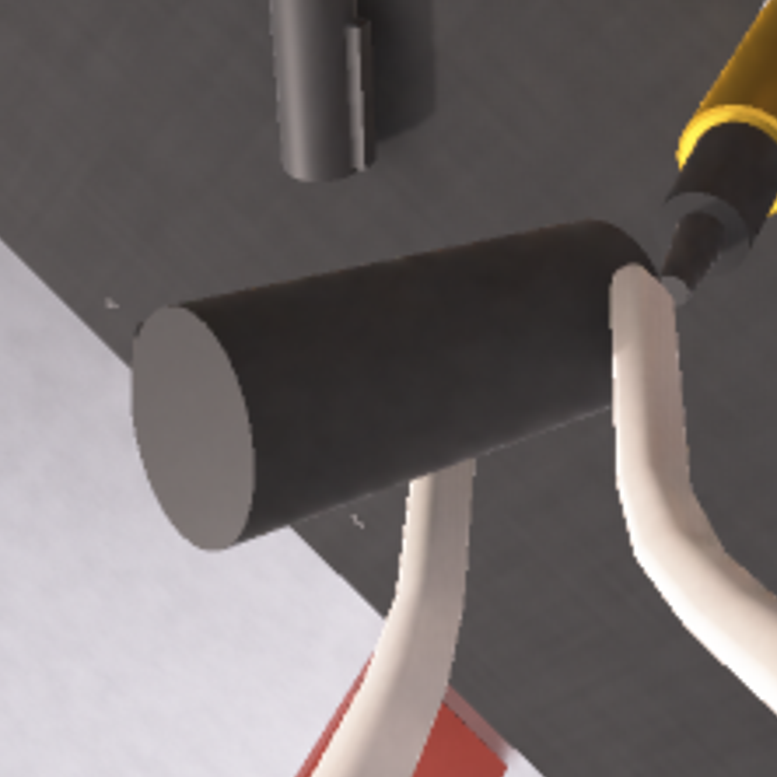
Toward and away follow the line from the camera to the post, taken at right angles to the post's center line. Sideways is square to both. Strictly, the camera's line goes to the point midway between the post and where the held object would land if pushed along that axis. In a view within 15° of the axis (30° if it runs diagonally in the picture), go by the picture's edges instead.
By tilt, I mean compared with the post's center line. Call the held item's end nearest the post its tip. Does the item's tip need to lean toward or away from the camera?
It needs to lean toward the camera.
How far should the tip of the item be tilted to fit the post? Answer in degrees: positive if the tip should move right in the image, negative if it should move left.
-28.3°
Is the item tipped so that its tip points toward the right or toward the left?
Its tip points toward the right.
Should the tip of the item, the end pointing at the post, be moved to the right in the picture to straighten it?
No
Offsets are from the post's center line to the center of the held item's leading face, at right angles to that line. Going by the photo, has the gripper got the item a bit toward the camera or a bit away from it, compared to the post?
A bit toward the camera, 11 mm.
